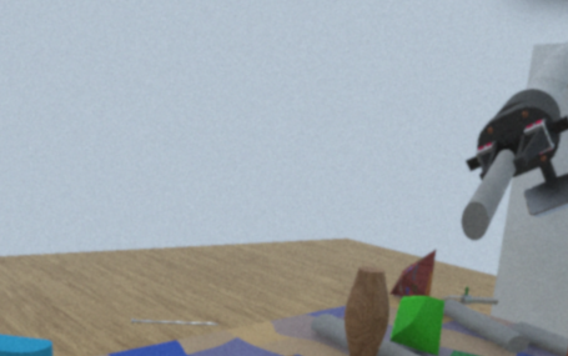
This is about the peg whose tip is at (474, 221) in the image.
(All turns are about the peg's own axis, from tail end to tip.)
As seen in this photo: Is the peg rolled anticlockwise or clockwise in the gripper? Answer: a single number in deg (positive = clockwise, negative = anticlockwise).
29.6
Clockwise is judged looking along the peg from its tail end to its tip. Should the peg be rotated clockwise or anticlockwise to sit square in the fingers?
clockwise
